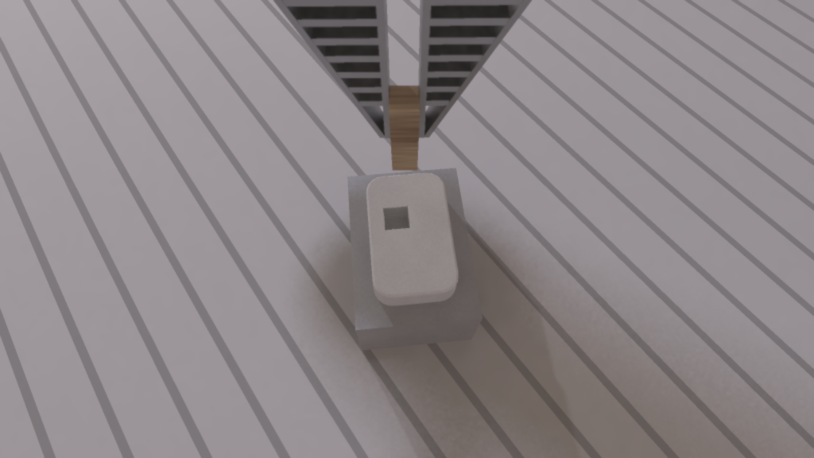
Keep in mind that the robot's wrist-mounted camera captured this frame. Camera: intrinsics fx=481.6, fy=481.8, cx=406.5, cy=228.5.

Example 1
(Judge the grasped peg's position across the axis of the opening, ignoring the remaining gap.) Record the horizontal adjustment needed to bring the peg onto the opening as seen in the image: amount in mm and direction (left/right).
2.9 mm left
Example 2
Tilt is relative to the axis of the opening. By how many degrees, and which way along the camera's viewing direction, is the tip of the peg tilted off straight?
5° away from the camera
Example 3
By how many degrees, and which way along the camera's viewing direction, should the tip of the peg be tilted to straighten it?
5° toward the camera
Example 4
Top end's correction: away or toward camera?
away
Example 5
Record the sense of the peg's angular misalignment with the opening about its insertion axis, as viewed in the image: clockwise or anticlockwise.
clockwise
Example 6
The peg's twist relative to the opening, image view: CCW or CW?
CW
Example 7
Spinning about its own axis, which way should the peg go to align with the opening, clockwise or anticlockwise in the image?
It should go anticlockwise.
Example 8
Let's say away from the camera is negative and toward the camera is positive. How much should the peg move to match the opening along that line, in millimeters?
+5.6 mm
